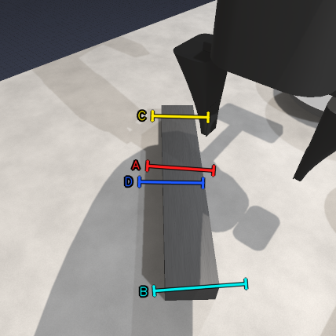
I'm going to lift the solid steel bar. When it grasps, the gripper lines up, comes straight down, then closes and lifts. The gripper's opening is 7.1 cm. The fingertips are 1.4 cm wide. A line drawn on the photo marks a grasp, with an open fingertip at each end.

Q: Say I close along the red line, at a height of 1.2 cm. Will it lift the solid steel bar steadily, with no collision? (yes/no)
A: no
